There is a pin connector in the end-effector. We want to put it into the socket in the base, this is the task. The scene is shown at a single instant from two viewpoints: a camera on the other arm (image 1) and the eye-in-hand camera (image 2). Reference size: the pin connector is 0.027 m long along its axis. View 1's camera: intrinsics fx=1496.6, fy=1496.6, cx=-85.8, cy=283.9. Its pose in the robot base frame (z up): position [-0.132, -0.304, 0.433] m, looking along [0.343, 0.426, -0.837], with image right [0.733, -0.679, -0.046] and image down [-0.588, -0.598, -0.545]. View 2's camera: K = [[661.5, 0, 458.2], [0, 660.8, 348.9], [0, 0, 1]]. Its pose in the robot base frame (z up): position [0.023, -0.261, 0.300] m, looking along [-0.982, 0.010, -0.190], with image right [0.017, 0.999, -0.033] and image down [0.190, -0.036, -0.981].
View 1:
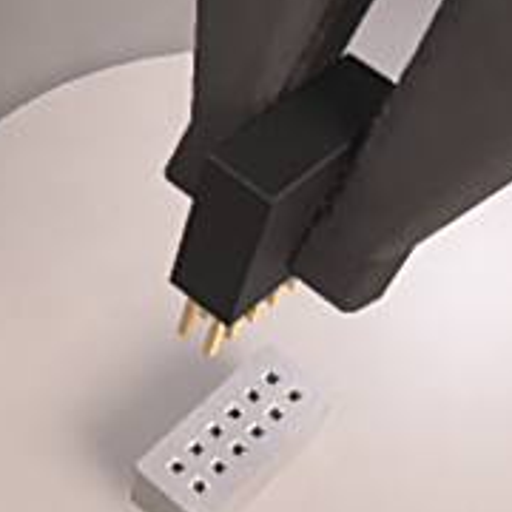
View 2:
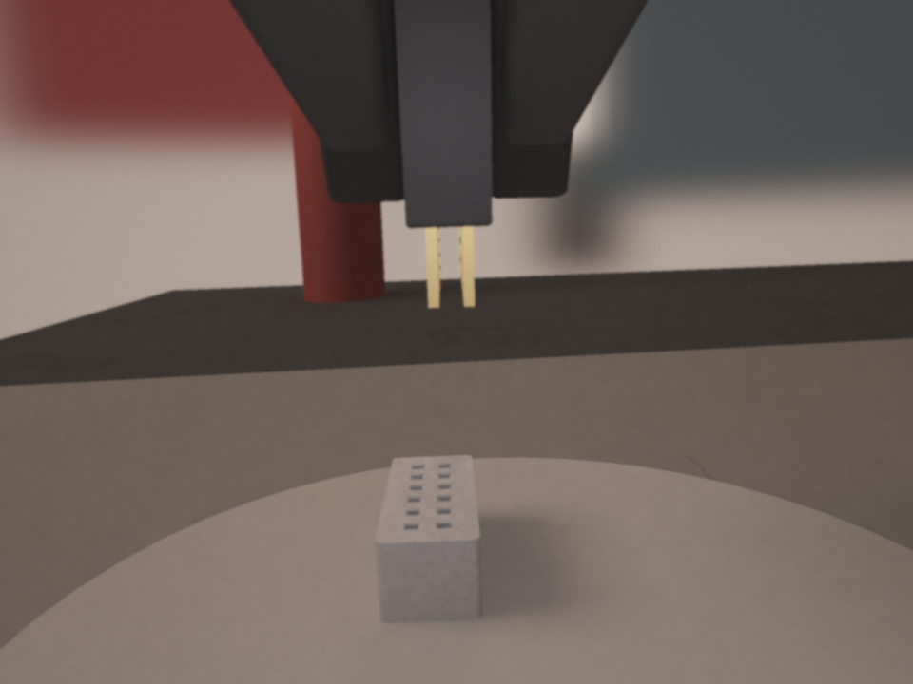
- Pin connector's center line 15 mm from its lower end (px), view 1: (281, 208)
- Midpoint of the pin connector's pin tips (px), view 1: (248, 300)
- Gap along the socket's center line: 24.9 mm

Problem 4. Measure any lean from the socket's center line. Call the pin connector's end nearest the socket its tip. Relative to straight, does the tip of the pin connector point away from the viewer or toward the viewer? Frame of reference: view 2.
away
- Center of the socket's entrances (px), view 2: (430, 492)

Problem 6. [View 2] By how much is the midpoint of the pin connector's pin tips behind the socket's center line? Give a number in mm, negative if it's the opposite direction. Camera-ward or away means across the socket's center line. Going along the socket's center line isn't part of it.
-0.9

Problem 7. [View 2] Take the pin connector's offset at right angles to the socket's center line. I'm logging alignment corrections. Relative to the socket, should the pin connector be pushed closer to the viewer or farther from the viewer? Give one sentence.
It should be pushed farther from the viewer.

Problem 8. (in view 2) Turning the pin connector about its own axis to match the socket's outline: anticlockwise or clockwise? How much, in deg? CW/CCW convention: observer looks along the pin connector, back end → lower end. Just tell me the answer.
0 degrees
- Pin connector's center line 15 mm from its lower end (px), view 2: (446, 145)
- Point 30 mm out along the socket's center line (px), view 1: (274, 298)
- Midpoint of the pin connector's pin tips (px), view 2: (450, 285)
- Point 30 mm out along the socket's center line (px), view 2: (419, 240)
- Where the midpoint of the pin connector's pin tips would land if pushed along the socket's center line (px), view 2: (458, 494)
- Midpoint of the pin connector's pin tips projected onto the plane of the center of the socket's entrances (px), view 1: (219, 408)
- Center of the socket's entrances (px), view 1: (236, 430)
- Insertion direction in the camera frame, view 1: [0.05, 0.55, 0.84]

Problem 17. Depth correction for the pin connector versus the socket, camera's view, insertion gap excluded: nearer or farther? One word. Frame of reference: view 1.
nearer

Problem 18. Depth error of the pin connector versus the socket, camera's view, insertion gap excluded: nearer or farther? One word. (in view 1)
farther
